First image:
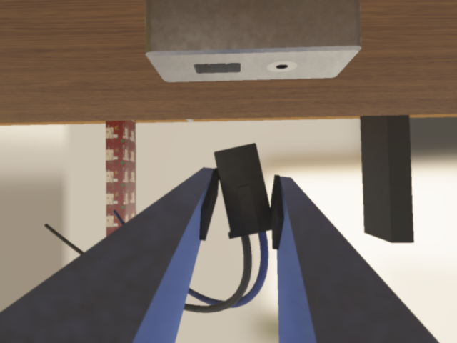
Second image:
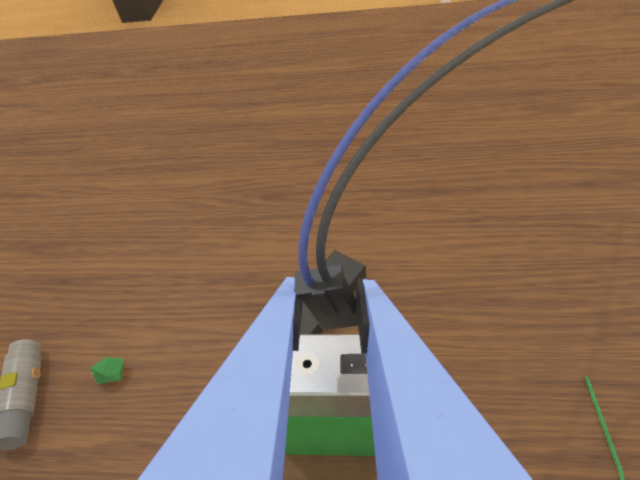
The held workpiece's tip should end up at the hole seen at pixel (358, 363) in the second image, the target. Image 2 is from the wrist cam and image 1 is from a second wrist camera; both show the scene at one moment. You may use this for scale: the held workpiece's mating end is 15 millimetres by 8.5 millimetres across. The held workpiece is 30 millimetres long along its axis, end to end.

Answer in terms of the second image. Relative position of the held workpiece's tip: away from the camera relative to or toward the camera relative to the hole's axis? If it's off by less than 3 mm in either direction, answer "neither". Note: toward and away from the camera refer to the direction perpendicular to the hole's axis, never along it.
Away
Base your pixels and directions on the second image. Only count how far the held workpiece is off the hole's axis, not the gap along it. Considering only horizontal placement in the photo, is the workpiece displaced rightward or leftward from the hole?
It's displaced leftward.
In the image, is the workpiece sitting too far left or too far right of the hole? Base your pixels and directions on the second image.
Left
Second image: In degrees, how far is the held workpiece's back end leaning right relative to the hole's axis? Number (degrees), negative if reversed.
-12
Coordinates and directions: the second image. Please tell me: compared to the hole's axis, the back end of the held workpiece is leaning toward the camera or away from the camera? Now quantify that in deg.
Toward, 3 deg
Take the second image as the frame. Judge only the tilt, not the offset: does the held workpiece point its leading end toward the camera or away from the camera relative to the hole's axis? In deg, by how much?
Away, 3 deg
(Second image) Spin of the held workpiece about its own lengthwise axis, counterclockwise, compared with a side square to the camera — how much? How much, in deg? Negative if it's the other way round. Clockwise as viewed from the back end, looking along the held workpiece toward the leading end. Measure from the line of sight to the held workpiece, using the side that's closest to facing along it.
-27
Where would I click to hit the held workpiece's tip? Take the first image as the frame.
[235, 149]
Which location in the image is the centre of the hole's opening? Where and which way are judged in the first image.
[217, 68]
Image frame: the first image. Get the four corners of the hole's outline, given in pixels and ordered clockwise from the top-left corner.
[193, 64], [240, 62], [240, 72], [196, 73]
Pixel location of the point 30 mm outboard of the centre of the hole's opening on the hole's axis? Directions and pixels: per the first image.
[219, 156]
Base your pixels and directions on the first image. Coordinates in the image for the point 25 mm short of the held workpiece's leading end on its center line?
[250, 218]
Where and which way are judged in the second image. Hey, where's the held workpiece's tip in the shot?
[341, 318]
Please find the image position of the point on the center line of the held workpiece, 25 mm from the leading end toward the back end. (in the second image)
[322, 286]
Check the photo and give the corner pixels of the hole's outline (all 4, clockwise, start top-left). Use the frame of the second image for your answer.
[340, 353], [377, 353], [377, 374], [339, 374]
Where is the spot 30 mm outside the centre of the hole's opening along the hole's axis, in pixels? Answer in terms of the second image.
[355, 329]
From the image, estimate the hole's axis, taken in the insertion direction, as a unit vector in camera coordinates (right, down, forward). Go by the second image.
[0.11, 0.63, 0.77]
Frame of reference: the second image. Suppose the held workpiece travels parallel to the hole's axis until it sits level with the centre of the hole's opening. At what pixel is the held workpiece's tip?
[346, 349]
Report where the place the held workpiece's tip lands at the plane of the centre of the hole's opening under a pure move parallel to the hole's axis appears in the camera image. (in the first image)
[233, 74]
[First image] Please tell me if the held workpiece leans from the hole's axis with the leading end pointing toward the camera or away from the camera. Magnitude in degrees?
Away, 4 deg
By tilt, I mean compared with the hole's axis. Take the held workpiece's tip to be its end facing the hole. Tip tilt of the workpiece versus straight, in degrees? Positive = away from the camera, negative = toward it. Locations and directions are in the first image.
+4°
